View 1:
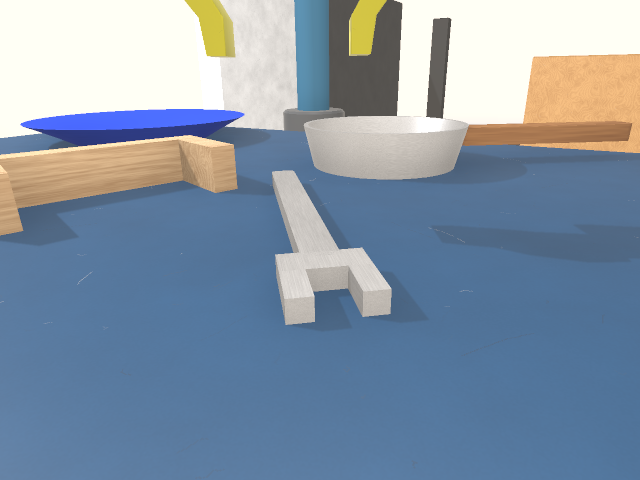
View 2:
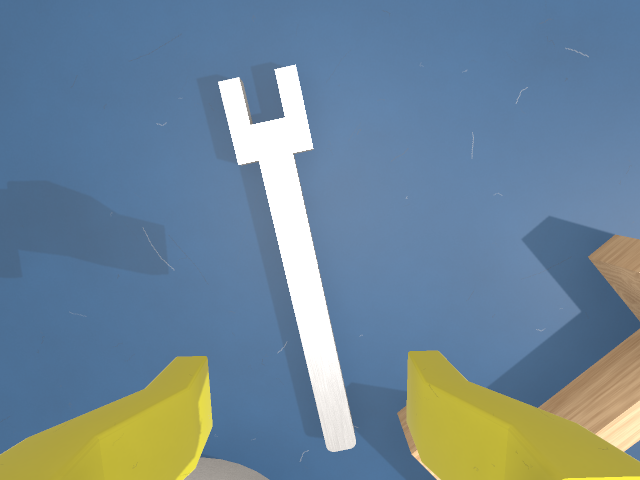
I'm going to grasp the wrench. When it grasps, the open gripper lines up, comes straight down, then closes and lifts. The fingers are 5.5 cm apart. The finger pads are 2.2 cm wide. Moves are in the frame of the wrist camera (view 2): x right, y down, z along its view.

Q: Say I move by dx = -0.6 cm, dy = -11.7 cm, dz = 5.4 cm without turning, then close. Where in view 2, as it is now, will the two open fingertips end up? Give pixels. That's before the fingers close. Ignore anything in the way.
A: [234, 64] and [364, 62]

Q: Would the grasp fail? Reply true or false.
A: true

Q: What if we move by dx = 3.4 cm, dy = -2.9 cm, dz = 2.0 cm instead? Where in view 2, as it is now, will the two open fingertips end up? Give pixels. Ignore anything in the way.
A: [331, 281] and [496, 278]
